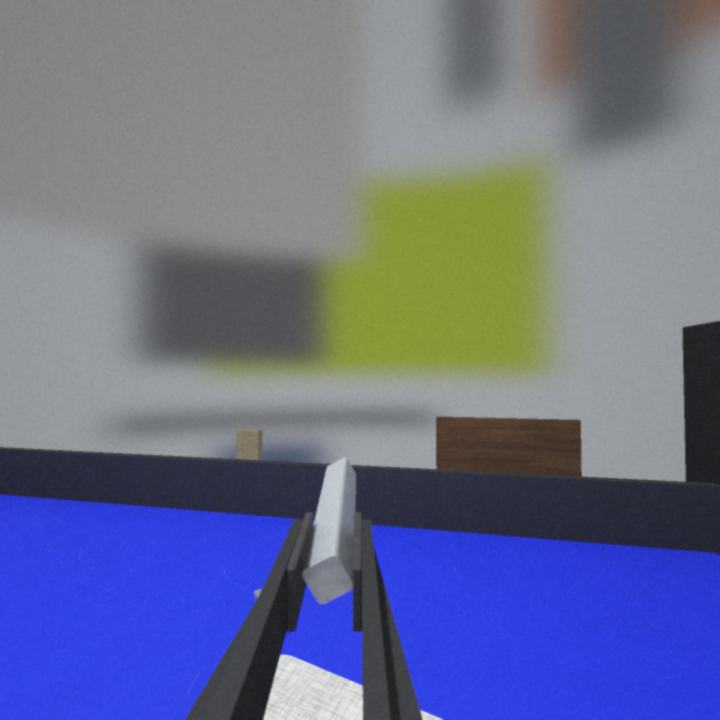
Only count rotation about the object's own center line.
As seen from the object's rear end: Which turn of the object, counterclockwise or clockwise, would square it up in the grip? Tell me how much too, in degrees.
Clockwise, 29°
